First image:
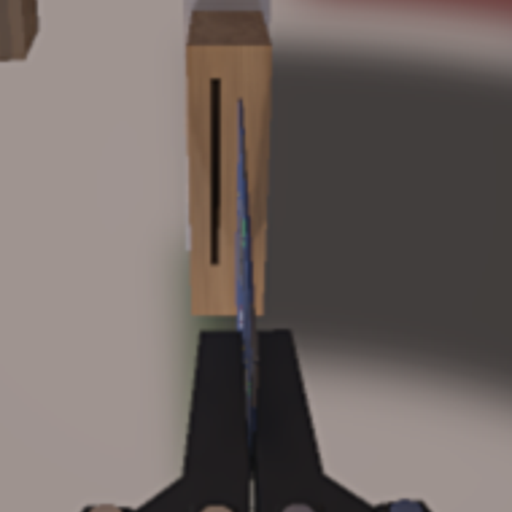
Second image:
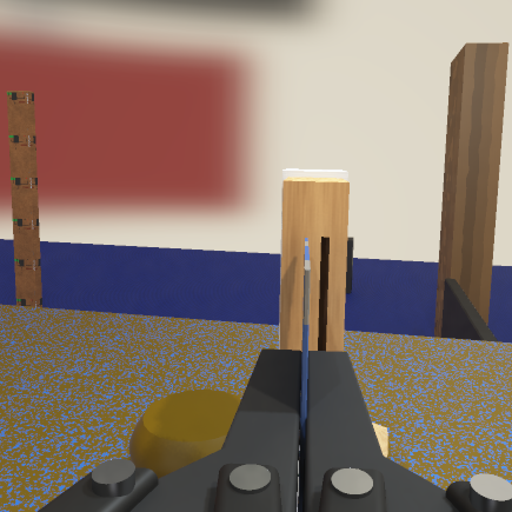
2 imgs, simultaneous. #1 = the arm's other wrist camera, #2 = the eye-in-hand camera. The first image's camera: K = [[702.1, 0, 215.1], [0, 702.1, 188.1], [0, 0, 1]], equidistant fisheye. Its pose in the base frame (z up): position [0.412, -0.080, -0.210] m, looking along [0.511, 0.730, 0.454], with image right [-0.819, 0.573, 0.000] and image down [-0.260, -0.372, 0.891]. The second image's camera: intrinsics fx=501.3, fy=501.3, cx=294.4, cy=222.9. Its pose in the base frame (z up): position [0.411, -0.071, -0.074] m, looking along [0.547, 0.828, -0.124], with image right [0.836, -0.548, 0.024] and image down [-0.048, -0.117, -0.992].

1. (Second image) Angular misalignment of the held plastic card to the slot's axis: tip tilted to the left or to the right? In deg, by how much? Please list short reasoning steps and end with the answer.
Tip at [304, 321]
50 mm back along its center line: [303, 371]
If it were straight, that would be at [301, 392]
The difference has a component of 2.5 px to the right
At about 4.49 px/mm, that's 2.5 / 4.49 = 0.6 mm
Its back end leans asin(0.6 / 50) = 1° that way, so its tip points to the left
Answer: left, 1 deg

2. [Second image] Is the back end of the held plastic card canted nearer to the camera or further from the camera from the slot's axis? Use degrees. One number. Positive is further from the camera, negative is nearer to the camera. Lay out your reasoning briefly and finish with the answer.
If it were straight, the held plastic card would be seen about 18° from end-on
It's seen about 13° from end-on
Its back end leans 18 - 13 = 5° nearer to the camera, so its tip points further from the camera
Answer: -5

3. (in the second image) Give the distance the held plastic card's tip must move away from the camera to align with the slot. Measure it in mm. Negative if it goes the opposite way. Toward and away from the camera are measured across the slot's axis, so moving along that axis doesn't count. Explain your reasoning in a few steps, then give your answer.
The second image: tip at [304, 321], slot at [322, 319]
The first image: tip at [238, 191], slot at [215, 178]
Let g be the gap along the axis, d the offset away from the second image's camera, and s the offset to the right in the second image
s ≈ -6.1 mm
In the second image it looks 0.1 mm out along the axis: 0.31 g + 0.95 d + 0.06 s = 0.1
In the first image it looks 3.6 mm out along the axis: 0.44 g - 0.9 d + 0.05 s = 3.6
Solving: g = 5.9 mm, d = -1.4 mm
Answer: +1.4

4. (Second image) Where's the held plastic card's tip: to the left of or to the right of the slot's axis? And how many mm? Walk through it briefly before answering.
Tip at [304, 321], slot at [322, 319]
Gap along the axis ≈ 5.8 mm
Pushed straight in, it lands at [304, 315]
Its miss has a component of 18.4 px to the left
Scale that way ≈ 3.0 px/mm
Offset = 18.4 / 3.0 = 6.1 mm
Answer: left, 6.1 mm
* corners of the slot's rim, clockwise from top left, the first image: [209, 78], [220, 78], [220, 265], [210, 265]
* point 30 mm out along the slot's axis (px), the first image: [215, 235]
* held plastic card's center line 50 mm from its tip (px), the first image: [243, 324]
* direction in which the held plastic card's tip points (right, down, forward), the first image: [0.01, -0.54, 0.84]
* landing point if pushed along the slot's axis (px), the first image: [238, 182]

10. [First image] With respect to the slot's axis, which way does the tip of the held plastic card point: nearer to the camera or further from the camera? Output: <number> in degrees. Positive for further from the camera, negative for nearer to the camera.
-6
